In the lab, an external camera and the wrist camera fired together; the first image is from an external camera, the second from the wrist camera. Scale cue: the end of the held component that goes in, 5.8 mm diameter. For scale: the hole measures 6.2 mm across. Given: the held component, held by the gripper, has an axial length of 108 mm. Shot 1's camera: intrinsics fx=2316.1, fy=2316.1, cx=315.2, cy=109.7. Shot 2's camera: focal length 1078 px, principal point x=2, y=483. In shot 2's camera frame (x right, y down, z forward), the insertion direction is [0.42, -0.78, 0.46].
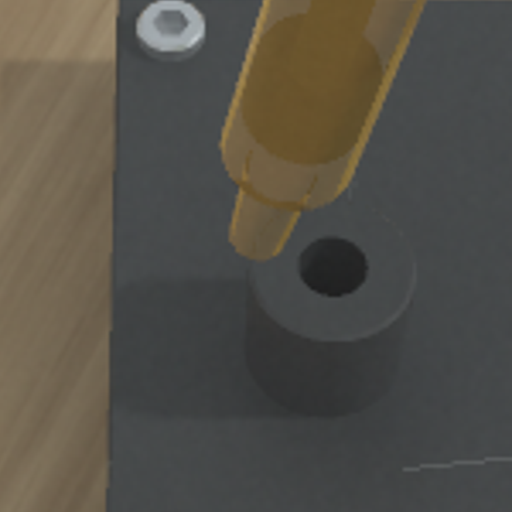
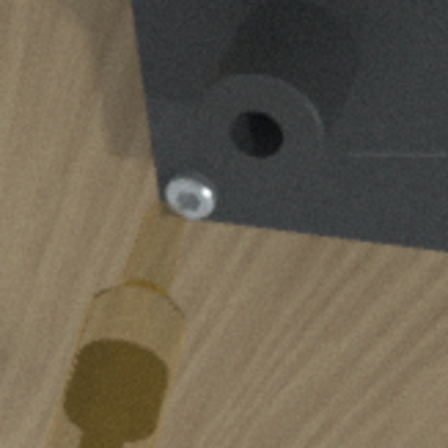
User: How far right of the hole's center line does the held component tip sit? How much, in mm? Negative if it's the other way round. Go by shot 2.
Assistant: -5
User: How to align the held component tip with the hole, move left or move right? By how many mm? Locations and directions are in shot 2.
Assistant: right, 5 mm
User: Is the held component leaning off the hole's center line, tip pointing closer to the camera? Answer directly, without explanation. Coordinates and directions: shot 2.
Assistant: yes
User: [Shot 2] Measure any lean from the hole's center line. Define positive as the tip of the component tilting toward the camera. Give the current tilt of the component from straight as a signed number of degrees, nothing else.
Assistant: 2
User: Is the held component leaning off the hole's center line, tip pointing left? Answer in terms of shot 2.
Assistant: yes
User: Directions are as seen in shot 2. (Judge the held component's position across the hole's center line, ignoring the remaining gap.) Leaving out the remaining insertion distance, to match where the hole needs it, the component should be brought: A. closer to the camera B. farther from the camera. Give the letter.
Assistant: A
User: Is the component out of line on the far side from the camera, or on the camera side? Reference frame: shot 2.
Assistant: On the far side from the camera, 6 mm.
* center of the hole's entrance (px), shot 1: x=332, y=266
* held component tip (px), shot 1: x=257, y=235
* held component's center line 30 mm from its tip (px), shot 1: x=327, y=44
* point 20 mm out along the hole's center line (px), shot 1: x=347, y=133
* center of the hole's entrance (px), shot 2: x=256, y=134
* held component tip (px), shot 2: x=166, y=216
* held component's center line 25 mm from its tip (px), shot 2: x=113, y=402
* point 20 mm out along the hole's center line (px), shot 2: x=193, y=260
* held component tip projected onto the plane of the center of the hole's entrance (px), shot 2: x=198, y=155
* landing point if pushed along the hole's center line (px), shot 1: x=253, y=301
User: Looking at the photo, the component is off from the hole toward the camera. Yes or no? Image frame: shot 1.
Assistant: Yes
